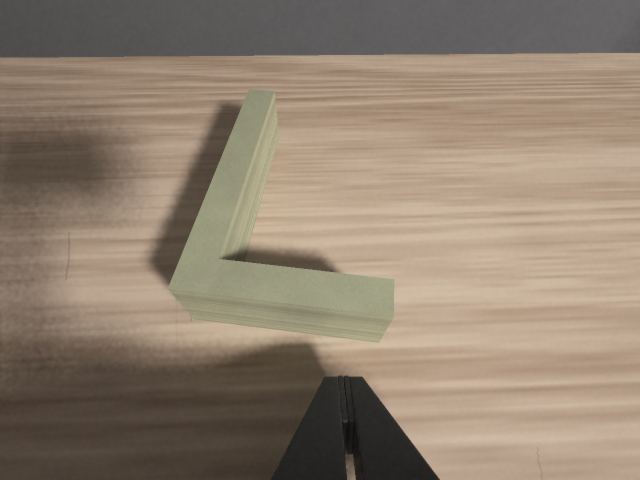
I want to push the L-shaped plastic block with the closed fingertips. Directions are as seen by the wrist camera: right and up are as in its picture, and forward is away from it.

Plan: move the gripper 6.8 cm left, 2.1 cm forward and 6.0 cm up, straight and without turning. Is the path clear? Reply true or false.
false
